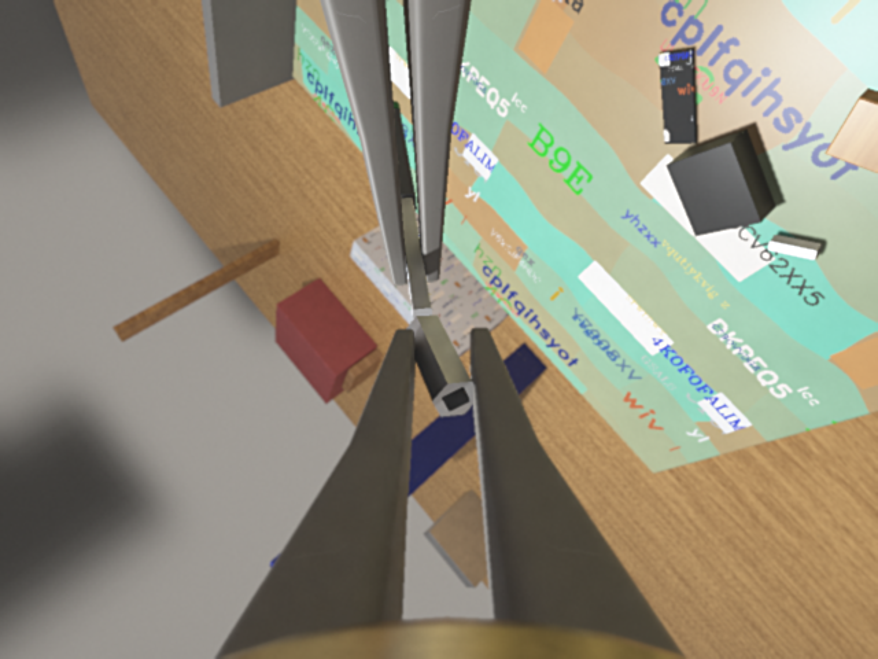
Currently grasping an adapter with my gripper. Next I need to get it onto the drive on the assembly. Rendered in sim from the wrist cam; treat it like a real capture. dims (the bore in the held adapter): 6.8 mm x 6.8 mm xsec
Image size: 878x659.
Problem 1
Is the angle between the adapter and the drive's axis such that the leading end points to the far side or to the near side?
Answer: far side
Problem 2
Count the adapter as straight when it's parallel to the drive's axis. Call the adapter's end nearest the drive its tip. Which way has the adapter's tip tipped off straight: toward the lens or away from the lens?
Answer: Away from the lens, by 4.5°.
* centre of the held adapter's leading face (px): [424, 330]
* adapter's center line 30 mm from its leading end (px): [453, 394]
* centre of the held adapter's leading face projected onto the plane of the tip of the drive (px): [420, 310]
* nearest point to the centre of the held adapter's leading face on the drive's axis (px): [425, 336]
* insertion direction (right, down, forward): [-0.12, -0.67, 0.73]
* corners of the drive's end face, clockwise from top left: [412, 309], [431, 307], [432, 322], [413, 323]
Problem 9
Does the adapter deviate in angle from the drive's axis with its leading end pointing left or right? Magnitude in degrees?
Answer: left, 10.6°
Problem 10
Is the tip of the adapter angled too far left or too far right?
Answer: Too far left
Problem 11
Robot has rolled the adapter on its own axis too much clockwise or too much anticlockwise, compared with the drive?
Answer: anticlockwise
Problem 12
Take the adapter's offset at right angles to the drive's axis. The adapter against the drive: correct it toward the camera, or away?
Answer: away
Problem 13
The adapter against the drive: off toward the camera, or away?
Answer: toward the camera
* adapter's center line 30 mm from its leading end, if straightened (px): [435, 404]
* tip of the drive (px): [422, 315]
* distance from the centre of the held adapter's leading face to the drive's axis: 2.7 mm
